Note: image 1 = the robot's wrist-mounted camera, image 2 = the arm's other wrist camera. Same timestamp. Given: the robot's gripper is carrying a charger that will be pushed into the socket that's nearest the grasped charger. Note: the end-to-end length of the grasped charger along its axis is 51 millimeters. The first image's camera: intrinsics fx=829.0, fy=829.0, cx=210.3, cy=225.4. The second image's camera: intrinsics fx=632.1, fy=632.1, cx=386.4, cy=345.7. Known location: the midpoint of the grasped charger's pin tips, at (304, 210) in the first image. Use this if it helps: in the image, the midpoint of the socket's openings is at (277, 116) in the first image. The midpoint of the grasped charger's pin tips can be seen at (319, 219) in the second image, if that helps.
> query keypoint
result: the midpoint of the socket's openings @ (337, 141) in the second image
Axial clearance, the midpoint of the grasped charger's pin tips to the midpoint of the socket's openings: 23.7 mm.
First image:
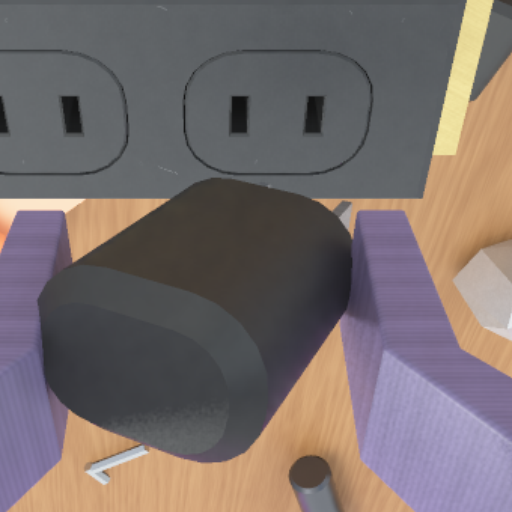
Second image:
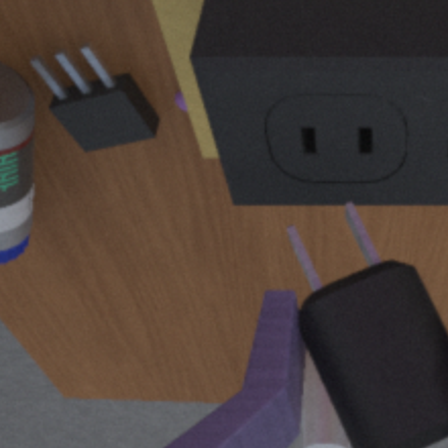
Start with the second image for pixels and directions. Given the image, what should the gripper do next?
Swing the charger's rear end 28 deg left and 17 deg towards the camera, pivoting on its tip. Move the charger 2.7 mm right. Then slide it straight in.
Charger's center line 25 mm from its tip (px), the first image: (237, 275)
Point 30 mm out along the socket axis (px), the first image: (289, 237)
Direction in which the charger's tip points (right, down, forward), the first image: [0.43, -0.33, 0.84]
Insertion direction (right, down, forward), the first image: [0.00, -0.67, 0.74]
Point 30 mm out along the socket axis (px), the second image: (331, 245)
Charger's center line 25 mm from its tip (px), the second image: (370, 327)
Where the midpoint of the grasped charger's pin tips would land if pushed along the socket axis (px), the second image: (325, 139)
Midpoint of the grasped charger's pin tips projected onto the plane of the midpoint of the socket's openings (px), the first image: (292, 119)

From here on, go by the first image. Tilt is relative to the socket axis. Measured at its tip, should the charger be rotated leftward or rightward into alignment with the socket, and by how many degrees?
Leftward, 22°

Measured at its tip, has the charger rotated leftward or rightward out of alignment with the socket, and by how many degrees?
Rightward, 22°

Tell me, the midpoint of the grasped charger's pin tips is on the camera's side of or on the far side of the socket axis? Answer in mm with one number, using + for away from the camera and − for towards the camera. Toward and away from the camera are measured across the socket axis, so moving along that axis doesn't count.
0.9

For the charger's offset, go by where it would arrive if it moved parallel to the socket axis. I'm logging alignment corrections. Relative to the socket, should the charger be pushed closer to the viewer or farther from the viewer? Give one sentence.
It should be pushed closer to the viewer.

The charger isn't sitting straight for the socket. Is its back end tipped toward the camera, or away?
Toward
